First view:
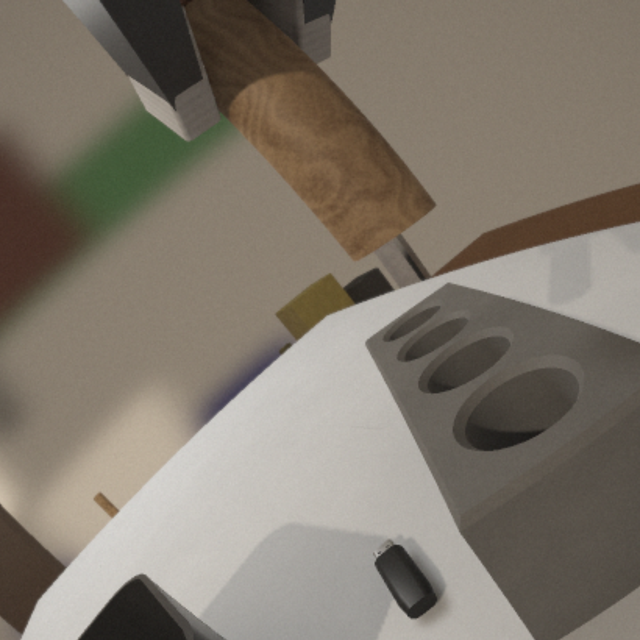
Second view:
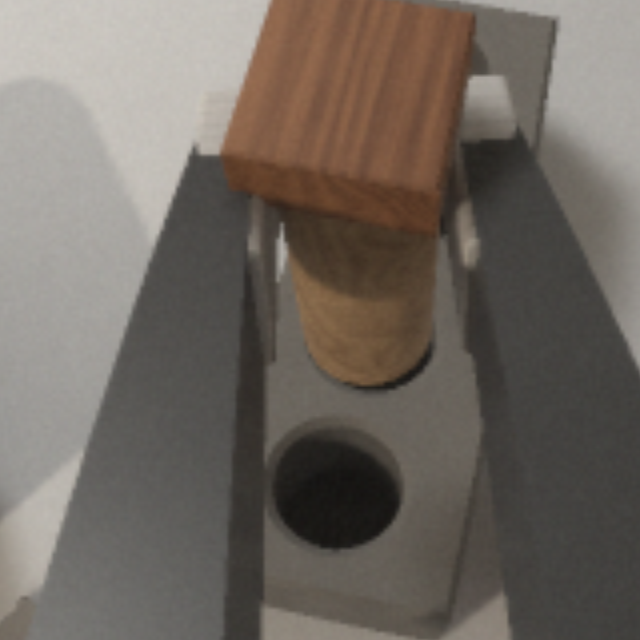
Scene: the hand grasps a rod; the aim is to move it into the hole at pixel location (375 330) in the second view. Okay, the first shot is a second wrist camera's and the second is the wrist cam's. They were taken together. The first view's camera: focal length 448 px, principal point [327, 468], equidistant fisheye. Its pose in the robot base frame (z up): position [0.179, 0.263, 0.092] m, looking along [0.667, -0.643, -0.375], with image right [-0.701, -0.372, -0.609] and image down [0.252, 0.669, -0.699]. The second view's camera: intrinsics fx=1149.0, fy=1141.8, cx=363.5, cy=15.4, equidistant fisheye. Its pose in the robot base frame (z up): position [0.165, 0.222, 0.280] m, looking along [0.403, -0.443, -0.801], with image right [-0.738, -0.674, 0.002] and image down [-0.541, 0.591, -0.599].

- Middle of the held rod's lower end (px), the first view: [394, 232]
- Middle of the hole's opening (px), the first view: [464, 358]
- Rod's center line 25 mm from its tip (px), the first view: [324, 147]
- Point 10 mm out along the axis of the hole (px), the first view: [445, 329]
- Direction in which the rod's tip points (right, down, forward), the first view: [0.62, 0.68, 0.39]
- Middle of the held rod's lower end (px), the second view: [367, 324]
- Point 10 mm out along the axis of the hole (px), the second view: [375, 313]
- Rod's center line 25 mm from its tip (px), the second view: [364, 271]
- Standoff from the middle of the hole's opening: 40.0 mm
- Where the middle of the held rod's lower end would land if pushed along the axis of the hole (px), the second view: [366, 392]
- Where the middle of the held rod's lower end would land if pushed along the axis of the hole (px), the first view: [485, 368]
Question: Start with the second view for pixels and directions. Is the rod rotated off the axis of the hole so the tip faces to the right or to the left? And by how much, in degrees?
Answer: 1.4° right
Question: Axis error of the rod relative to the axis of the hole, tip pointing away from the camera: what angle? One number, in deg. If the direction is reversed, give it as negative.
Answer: 0.9
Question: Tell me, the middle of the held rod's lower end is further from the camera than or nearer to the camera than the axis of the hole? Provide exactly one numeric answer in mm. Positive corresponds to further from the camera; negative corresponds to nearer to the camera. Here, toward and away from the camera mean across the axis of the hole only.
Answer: -14.2
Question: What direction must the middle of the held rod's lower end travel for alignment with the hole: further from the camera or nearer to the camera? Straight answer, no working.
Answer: Further
